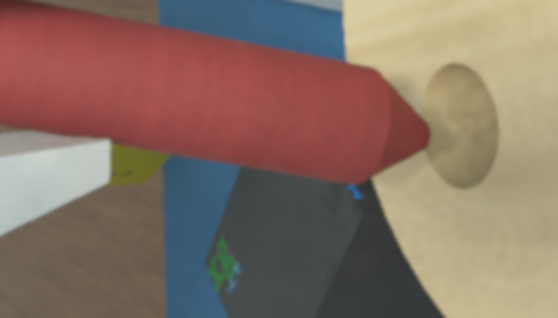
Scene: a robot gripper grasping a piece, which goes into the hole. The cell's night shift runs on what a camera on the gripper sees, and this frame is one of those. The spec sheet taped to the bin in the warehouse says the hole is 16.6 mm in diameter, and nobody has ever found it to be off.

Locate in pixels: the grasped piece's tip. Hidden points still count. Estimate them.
[423, 136]
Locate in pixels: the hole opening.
[457, 125]
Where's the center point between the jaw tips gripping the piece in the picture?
[77, 62]
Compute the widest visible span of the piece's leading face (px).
29
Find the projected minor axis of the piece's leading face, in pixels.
15
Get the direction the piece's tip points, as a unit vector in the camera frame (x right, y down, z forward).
[0.95, 0.19, 0.24]
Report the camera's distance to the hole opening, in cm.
15.7 cm
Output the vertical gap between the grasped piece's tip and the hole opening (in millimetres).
6.6
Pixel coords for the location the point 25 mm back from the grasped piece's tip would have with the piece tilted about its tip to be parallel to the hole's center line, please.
[249, 145]
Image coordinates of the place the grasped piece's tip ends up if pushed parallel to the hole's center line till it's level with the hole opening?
[465, 134]
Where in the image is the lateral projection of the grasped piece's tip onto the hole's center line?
[415, 127]
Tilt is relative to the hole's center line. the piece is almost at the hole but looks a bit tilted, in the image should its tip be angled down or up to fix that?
its tip should be angled up.
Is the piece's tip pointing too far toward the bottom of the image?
Yes
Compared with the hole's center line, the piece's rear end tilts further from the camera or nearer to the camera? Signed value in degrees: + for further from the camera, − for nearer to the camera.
5
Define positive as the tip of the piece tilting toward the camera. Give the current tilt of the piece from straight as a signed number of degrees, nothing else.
5
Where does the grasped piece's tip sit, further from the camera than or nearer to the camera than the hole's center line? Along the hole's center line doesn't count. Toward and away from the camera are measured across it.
Nearer
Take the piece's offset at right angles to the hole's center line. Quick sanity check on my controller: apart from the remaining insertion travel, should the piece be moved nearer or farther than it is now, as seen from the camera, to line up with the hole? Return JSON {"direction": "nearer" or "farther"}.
{"direction": "farther"}
